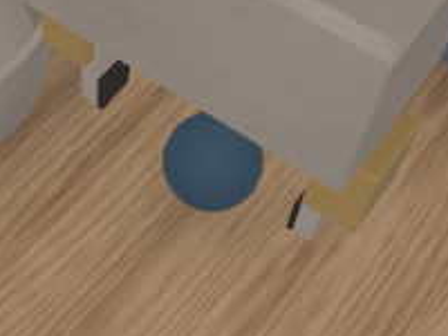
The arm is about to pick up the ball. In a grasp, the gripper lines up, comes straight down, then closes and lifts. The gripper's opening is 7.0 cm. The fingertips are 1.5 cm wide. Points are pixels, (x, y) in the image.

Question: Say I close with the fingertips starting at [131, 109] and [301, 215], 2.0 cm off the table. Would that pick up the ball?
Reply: Yes.
